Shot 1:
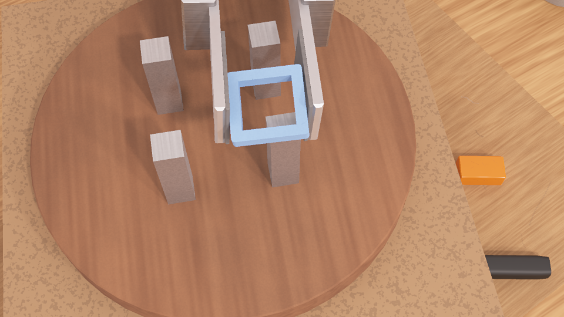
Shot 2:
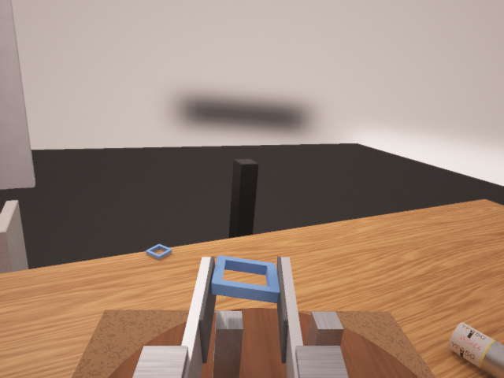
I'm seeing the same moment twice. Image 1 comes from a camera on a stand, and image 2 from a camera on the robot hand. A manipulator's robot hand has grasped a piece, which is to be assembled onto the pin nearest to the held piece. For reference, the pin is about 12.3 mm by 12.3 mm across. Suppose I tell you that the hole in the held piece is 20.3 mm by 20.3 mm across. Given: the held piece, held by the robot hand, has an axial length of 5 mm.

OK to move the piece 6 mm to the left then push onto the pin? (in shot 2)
Not yet. Swing the piece's tail end 5 degrees to the left and 7 degrees nearer to the camera, pivoting on its bottom. Twist it 5 degrees anticlockwise, as seen from its tail end. Then make that move, and push it straight on.

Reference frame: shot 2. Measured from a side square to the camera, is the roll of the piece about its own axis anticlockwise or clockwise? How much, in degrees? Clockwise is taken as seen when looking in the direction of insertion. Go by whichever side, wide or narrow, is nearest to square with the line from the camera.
Anticlockwise, 4 degrees
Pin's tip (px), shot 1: [283, 127]
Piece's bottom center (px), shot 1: [268, 107]
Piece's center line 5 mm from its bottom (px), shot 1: [266, 102]
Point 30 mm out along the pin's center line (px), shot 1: [282, 87]
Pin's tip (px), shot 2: [229, 319]
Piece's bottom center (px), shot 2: [244, 282]
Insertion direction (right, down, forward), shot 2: [-0.08, 0.95, 0.31]
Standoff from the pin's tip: 19 mm
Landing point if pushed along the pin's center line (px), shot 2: [241, 317]
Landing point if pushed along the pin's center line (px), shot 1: [269, 132]

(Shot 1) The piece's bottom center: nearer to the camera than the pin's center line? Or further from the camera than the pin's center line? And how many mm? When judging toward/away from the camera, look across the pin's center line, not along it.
Nearer, 2 mm

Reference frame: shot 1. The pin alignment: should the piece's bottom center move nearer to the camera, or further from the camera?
Further
